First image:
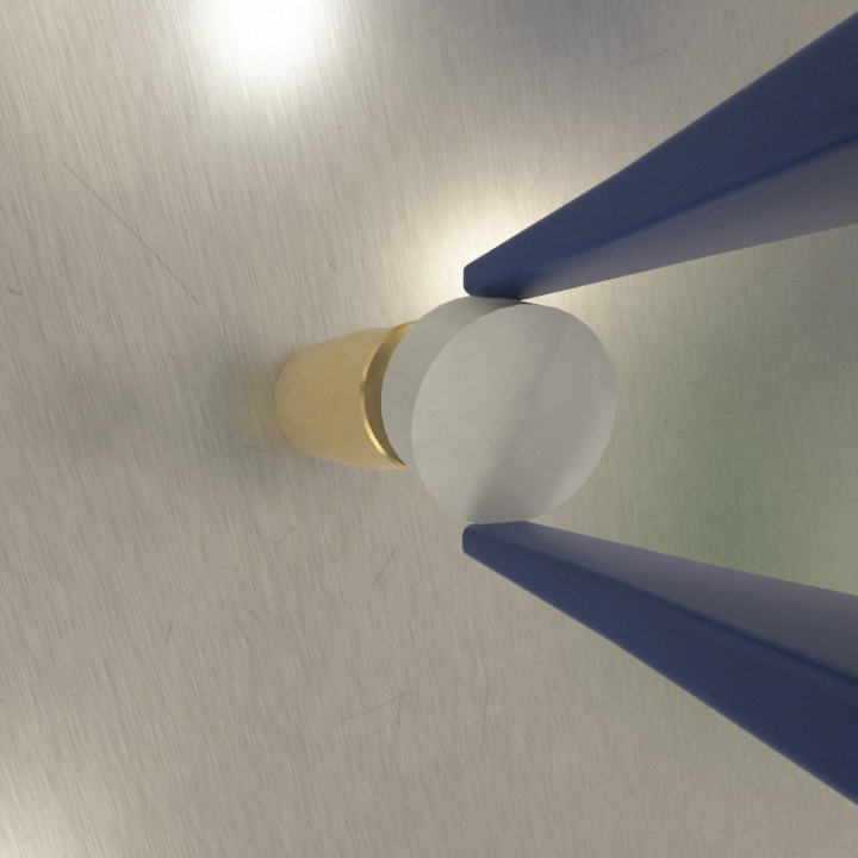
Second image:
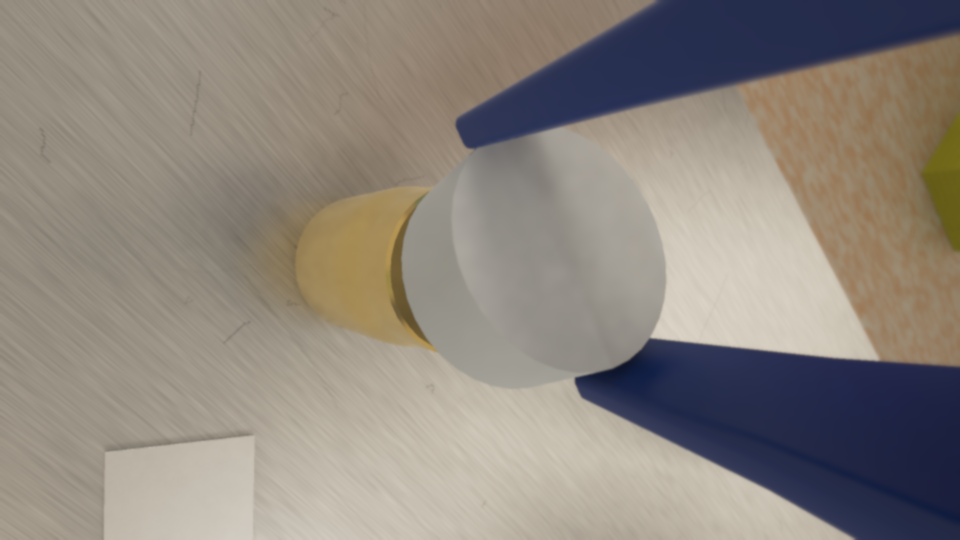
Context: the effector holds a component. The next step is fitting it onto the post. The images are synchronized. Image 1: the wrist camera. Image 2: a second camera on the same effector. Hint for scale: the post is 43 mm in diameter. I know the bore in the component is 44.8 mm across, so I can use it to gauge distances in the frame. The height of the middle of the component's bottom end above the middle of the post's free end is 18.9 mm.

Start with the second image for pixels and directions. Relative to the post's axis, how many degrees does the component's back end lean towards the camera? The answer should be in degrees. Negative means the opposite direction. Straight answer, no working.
1
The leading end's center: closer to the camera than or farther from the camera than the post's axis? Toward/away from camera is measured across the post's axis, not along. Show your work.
The second image: leading end at (506, 275), post at (469, 269)
The first image: leading end at (475, 395), post at (432, 396)
Let g be the gap along the axis, d the offset away from the second image's camera, and s the offset downward in the second image
s ≈ 0.8 mm
In the second image it looks 8.2 mm out along the axis: 0.49 g + 0.87 d = 8.2
In the first image it looks 10.8 mm out along the axis: 0.51 g - 0.7 d + 0.51 s = 10.8
Solving: g = 18.8 mm, d = -1.2 mm
=> Closer
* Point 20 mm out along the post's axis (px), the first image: (473, 395)
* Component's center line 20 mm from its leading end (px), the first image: (514, 417)
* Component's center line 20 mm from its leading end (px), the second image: (560, 246)
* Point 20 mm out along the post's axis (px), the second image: (513, 272)
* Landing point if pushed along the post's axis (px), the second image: (464, 272)
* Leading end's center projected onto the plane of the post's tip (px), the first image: (436, 396)
